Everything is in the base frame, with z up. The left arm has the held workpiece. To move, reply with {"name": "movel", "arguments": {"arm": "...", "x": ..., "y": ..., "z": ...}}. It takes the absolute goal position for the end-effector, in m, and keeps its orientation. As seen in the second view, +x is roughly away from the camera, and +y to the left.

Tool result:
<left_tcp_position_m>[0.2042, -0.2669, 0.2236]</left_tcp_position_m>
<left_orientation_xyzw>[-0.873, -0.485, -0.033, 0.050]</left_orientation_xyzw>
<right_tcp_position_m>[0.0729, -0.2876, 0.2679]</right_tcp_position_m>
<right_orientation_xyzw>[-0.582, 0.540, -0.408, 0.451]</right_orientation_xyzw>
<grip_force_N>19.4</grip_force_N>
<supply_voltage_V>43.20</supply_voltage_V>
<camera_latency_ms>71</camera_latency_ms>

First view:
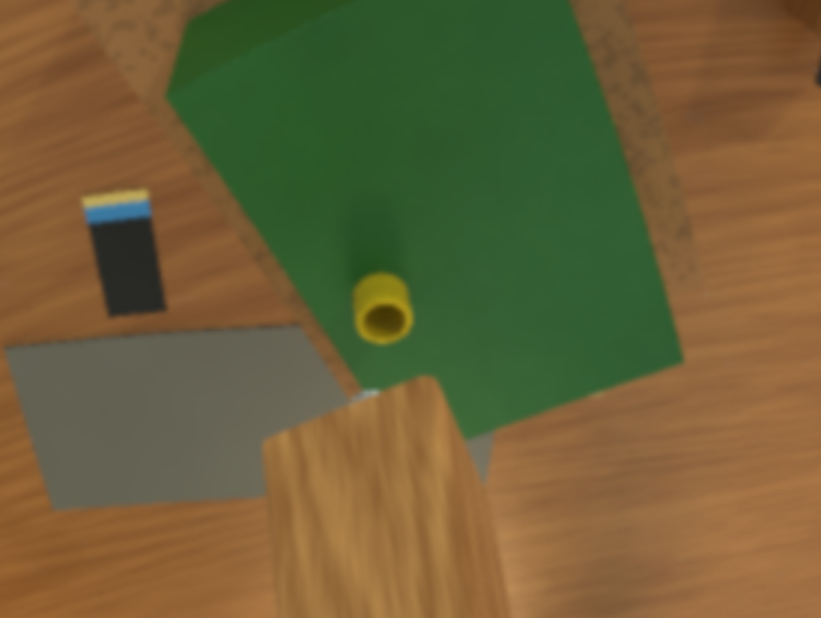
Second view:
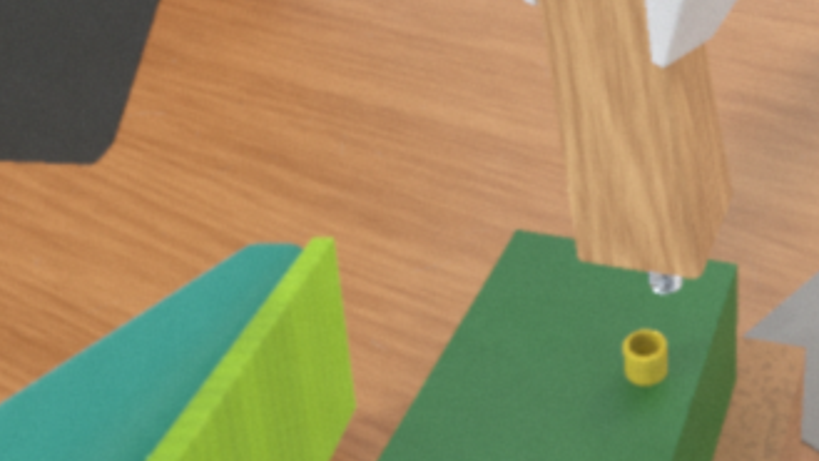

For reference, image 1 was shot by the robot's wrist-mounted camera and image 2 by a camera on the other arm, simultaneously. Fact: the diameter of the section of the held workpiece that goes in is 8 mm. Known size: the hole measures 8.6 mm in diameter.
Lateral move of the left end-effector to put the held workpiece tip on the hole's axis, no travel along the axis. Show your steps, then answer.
Now at [0.2042, -0.2669, 0.2236]
Move by [-0.0010, 0.0062, 0.0000]
x: 0.2042 - 0.0010 = 0.2032
y: -0.2669 + 0.0062 = -0.2607
z: 0.2236 + 0.0000 = 0.2236
Answer: {"name": "movel", "arguments": {"arm": "left", "x": 0.2032, "y": -0.2607, "z": 0.2236}}
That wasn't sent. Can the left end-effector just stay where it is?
{"name": "movel", "arguments": {"arm": "left", "x": 0.2042, "y": -0.2669, "z": 0.2236}}
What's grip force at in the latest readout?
19.4 N
